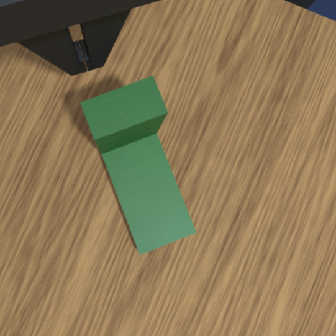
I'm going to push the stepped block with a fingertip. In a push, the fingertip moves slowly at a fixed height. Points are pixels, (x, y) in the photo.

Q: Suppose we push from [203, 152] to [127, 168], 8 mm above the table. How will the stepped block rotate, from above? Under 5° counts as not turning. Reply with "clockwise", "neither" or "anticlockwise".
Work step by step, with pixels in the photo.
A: In the photo, it goes mostly left.
The center of mass is at [134, 152].
The push's line passes below the center of mass.
Pushing left, below the center of mass, turns it clockwise.
Answer: clockwise
